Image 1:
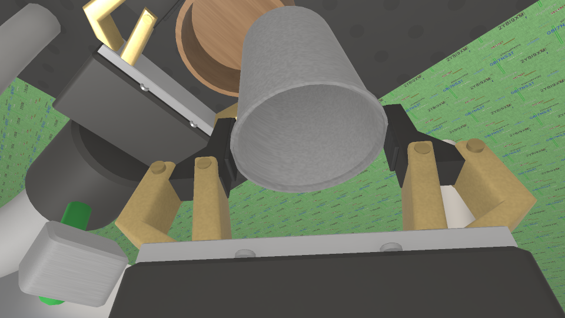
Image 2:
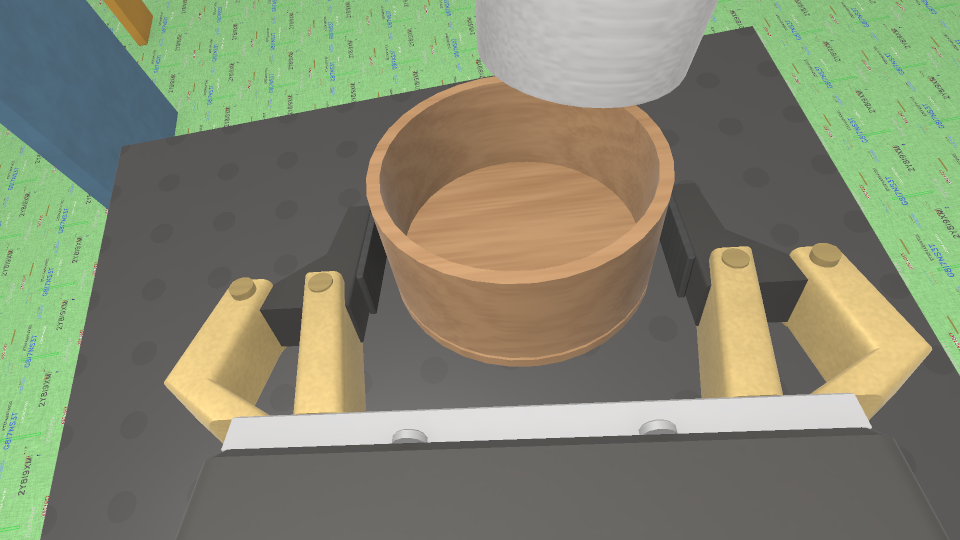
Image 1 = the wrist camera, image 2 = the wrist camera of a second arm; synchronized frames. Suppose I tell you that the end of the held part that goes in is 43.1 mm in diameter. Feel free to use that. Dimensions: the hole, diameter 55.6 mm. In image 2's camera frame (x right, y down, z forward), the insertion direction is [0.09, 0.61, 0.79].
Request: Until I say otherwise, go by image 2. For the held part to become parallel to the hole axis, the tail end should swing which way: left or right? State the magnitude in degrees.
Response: left, 7°
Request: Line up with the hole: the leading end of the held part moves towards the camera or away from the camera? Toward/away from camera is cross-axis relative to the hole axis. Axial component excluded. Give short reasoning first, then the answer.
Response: Image 2: leading end at (581, 48), hole at (516, 161)
Image 1: leading end at (288, 52), hole at (237, 46)
Let g be the gap along the axis, d the offset away from image 2's camera, and s the offset to the right in image 2
s ≈ 12.9 mm
In image 2 it looks 21.9 mm out along the axis: 0.75 g + 0.66 d - 0.05 s = 21.9
In image 1 it looks -4.0 mm out along the axis: 0.46 g - 0.72 d + 0.52 s = -4.0
Solving: g = 10.9 mm, d = 21.8 mm
=> towards
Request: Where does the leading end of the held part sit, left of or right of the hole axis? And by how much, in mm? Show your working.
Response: Leading end at (581, 48), hole at (516, 161)
Gap along the axis ≈ 10.8 mm
Pushed straight in, it lands at (578, 93)
Its miss has a component of 61.5 px right
Scale that way ≈ 4.77 px/mm
Offset = 61.5 / 4.77 = 12.9 mm
=> right, 12.9 mm
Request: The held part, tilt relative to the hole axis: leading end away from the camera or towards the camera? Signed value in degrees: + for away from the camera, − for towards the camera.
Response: -3
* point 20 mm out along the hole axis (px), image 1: (233, 66)
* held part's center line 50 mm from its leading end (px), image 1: (304, 124)
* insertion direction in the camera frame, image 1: [0.01, -0.71, 0.70]
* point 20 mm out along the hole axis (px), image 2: (511, 72)
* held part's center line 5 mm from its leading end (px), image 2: (585, 24)
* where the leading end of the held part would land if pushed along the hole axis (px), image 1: (288, 41)
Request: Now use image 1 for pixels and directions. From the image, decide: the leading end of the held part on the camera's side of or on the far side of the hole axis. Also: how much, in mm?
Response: camera's side, 6.3 mm
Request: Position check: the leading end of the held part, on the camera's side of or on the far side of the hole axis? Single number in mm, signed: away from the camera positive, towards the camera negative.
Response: -6.3
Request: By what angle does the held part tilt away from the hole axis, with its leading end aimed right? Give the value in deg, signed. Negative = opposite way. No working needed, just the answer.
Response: -7
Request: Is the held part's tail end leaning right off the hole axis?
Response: yes
